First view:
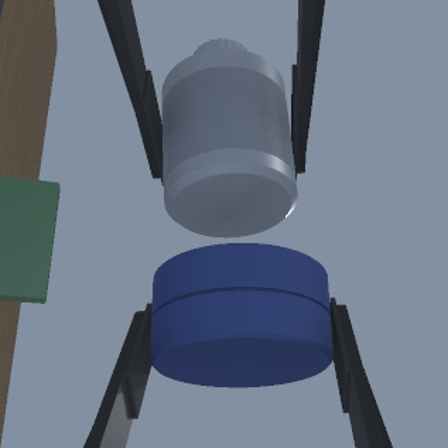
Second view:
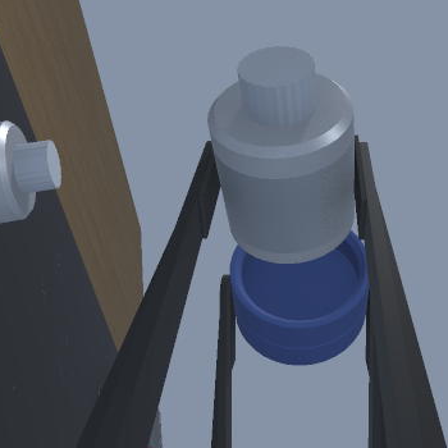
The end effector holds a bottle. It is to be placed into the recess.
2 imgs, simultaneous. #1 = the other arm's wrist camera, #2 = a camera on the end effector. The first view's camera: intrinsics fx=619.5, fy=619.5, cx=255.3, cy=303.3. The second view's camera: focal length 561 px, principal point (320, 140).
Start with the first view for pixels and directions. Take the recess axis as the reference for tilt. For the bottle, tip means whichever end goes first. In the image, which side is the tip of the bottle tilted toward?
Right
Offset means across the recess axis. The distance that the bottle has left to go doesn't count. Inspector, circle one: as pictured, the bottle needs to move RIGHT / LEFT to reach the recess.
Right
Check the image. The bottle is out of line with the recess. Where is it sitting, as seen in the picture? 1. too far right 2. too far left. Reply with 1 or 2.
2
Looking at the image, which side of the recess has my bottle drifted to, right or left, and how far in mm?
Left, 2.3 mm
